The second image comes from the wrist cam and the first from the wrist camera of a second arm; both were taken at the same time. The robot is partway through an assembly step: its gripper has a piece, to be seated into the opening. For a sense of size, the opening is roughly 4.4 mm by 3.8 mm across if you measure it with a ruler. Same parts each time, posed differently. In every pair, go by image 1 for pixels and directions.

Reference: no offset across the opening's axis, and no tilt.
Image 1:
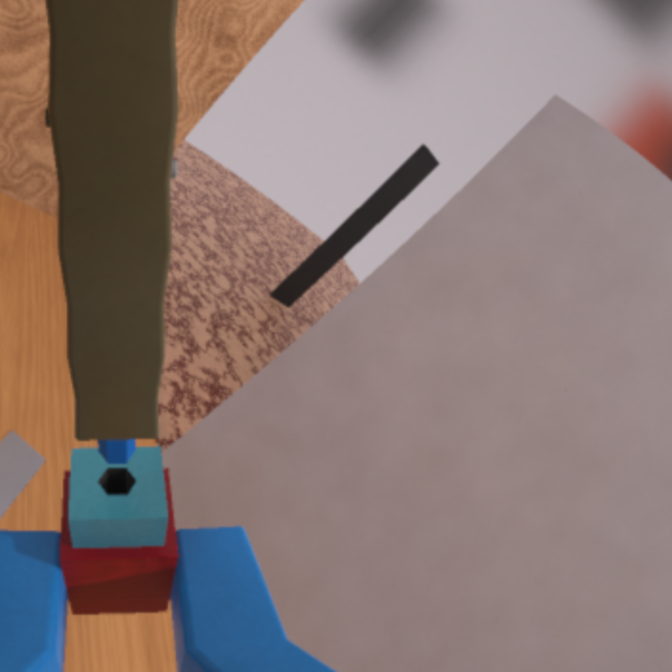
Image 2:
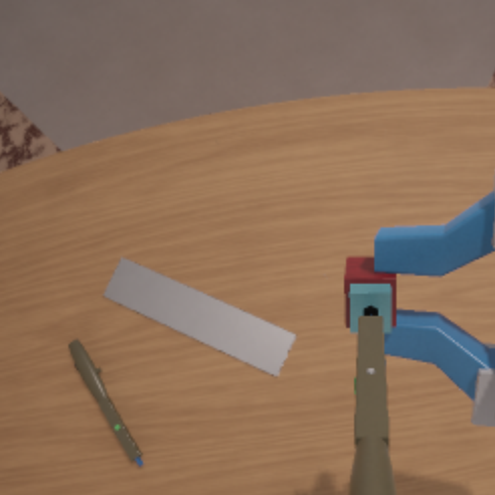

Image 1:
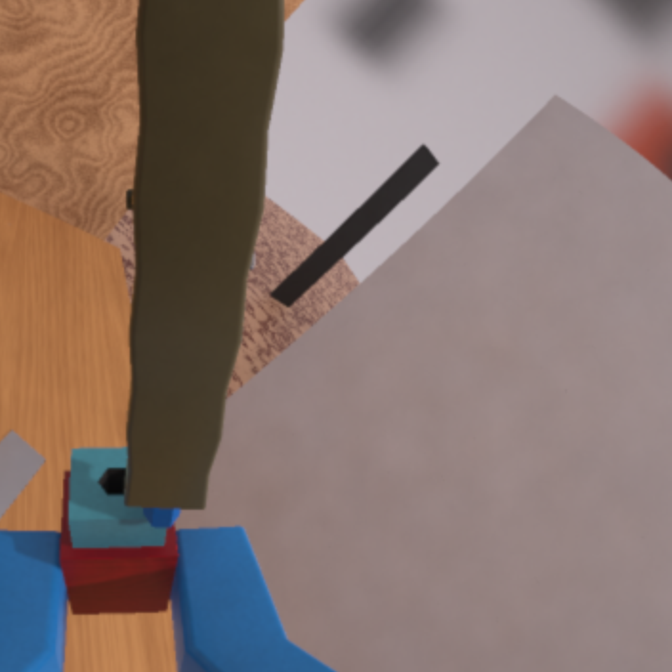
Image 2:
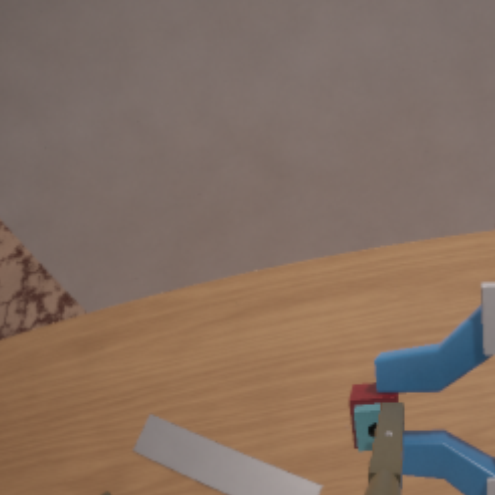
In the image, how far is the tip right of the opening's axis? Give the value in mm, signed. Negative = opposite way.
+5.0
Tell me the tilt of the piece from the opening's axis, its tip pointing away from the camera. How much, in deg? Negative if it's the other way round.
-2.4
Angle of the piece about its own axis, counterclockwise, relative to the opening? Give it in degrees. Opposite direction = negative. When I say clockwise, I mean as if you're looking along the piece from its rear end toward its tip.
-5.5

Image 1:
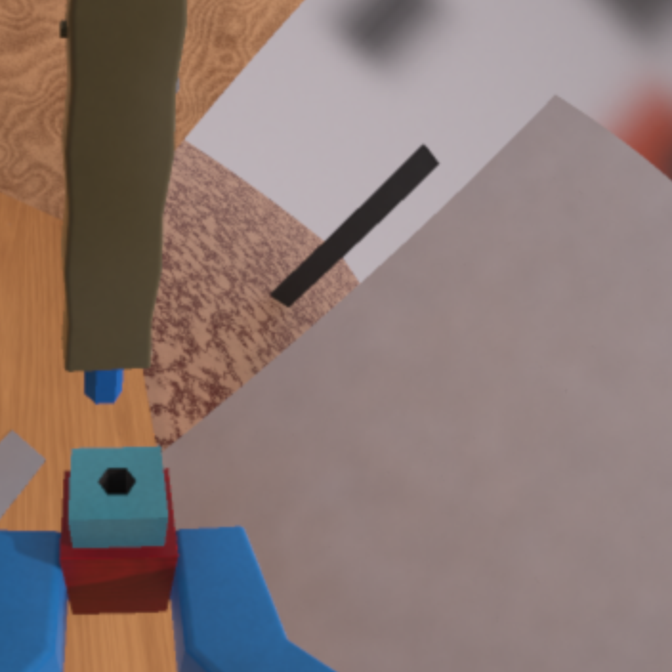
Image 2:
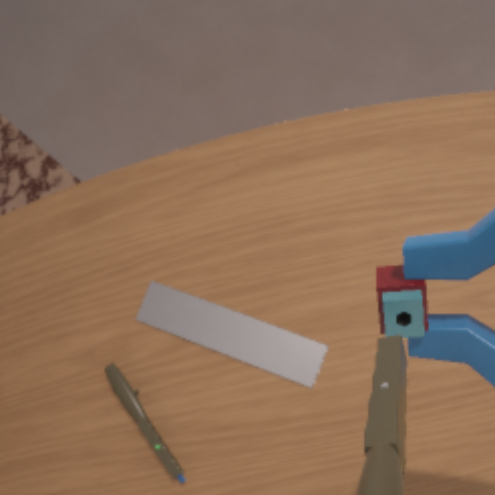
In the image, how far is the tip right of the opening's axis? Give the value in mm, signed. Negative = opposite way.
-1.3
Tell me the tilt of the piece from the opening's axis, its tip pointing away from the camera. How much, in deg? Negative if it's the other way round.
-2.8
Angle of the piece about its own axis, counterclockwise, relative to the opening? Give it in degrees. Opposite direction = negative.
+6.8

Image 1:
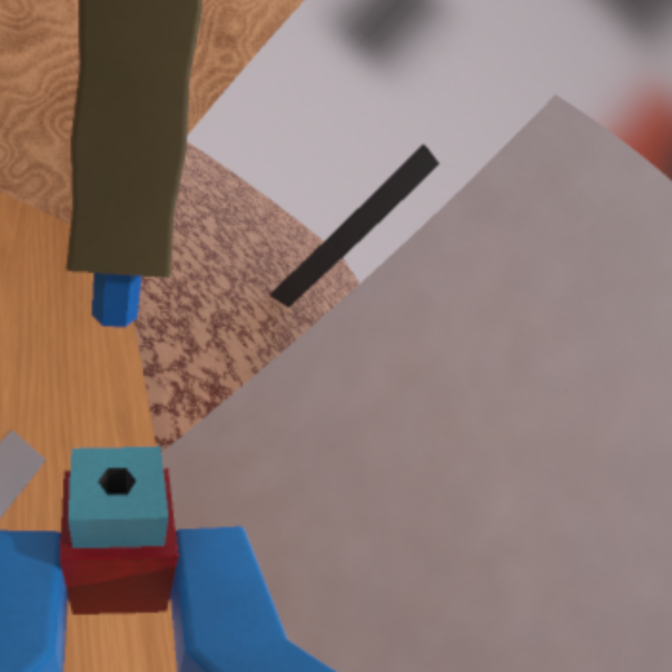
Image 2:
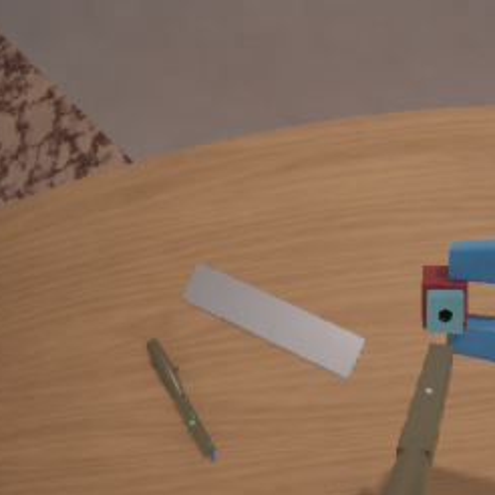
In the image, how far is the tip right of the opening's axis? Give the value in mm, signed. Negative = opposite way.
-0.1
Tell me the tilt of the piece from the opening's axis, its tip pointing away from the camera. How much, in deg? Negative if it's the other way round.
-6.4
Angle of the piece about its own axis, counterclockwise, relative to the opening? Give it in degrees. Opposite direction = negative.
-2.4

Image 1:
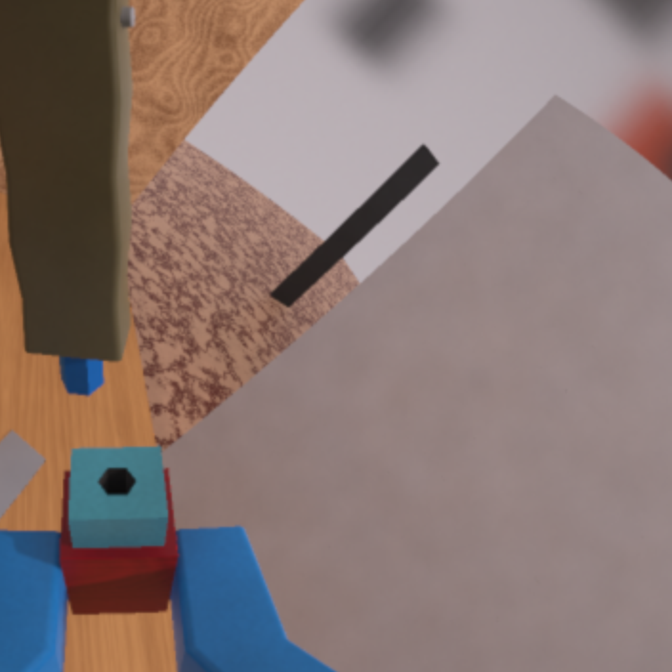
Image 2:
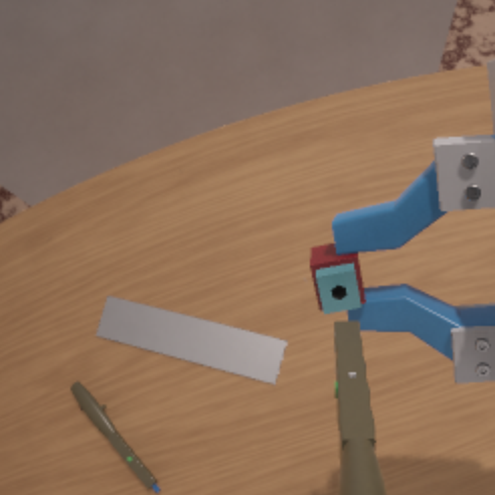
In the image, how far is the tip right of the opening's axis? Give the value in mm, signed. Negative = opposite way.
-3.0
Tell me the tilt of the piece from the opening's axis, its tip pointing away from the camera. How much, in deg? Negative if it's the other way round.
0.0
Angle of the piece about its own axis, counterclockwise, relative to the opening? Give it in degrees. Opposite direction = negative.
-11.0
